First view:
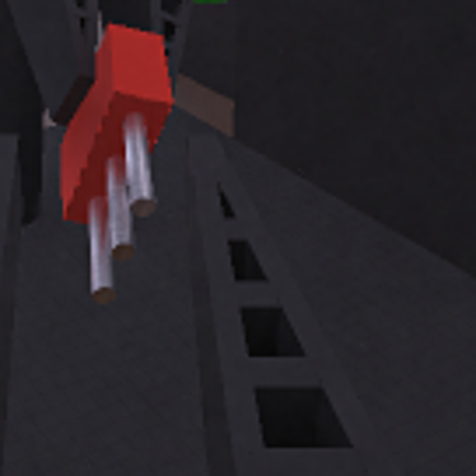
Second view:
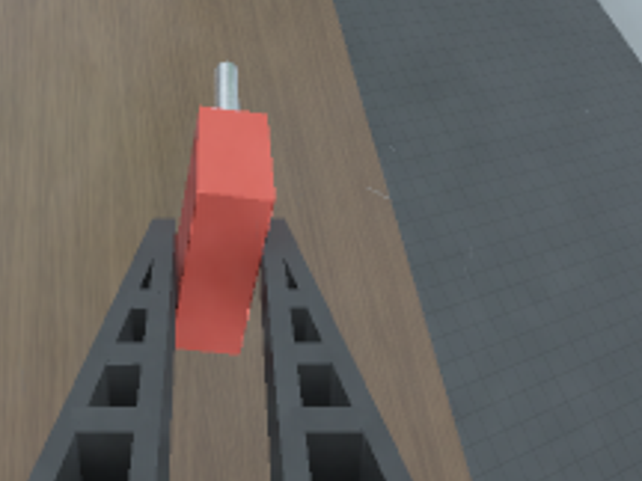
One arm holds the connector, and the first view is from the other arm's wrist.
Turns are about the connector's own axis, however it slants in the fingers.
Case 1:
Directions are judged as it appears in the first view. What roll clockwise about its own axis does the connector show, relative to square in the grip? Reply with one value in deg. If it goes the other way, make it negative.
-9
